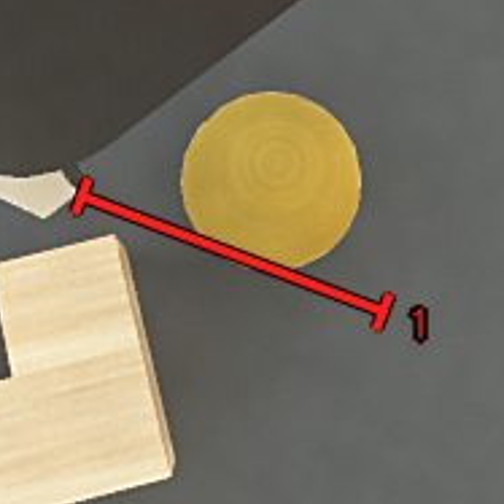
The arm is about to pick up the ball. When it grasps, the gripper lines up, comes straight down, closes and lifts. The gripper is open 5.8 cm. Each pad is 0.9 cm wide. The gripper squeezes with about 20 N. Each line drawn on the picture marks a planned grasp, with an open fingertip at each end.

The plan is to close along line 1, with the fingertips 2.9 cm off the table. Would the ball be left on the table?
Yes
